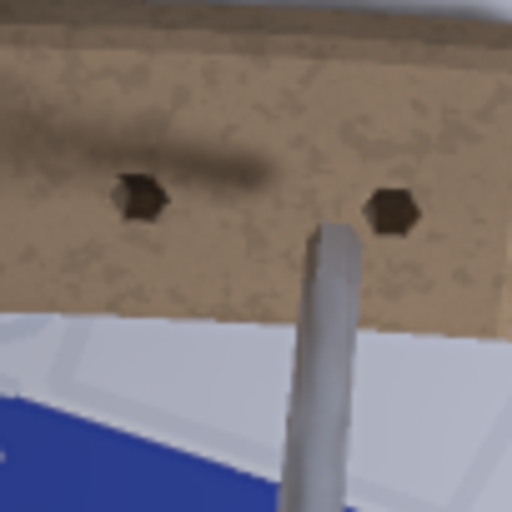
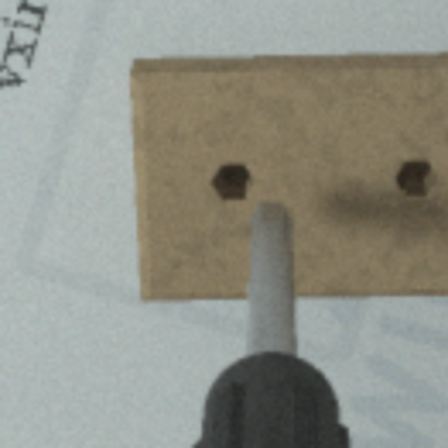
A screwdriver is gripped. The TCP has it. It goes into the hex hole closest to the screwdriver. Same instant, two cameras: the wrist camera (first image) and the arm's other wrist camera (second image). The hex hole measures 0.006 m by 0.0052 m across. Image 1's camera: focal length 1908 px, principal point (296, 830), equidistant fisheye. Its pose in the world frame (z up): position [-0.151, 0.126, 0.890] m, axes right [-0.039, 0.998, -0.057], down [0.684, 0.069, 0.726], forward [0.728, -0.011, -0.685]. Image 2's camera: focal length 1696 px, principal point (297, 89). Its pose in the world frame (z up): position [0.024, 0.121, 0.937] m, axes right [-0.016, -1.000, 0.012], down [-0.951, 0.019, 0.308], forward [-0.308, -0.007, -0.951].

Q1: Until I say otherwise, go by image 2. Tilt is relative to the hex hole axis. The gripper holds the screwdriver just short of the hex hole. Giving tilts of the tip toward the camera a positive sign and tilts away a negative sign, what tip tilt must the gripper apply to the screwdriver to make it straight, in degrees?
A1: +5.7°
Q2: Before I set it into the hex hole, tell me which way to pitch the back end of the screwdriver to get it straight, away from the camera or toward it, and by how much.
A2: Away from the camera by 5.7°
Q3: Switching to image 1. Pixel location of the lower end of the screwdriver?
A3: (334, 240)
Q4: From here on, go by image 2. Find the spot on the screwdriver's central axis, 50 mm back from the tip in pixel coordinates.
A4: (271, 354)
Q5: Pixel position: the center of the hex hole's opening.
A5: (233, 183)
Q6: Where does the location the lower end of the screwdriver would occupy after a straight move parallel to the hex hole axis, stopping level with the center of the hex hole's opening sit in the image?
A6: (271, 192)
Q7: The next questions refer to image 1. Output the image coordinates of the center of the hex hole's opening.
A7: (390, 213)
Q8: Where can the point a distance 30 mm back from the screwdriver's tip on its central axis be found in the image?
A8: (317, 439)
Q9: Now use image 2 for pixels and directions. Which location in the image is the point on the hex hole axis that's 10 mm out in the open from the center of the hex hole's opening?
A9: (232, 210)
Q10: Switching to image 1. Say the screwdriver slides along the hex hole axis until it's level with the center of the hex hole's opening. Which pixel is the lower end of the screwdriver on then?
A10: (338, 197)
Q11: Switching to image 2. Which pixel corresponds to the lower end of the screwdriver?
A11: (271, 217)
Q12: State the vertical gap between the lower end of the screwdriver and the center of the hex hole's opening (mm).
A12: 9.3 mm
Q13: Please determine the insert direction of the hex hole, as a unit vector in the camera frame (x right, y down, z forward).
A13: [-0.01, -0.31, 0.95]
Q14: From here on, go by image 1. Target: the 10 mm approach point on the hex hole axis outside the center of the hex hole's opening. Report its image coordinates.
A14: (388, 260)
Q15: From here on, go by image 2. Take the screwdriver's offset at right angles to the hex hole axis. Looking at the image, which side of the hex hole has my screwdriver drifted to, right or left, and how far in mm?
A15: Right, 5.3 mm
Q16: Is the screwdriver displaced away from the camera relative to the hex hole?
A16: Yes
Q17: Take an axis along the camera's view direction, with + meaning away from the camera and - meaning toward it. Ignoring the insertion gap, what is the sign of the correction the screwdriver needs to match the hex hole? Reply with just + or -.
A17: -
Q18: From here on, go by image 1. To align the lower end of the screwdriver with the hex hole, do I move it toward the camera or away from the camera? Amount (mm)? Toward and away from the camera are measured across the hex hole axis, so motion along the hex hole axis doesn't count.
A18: away, 1.5 mm
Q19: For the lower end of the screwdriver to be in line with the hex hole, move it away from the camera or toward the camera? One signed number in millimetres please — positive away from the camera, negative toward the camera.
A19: +1.5
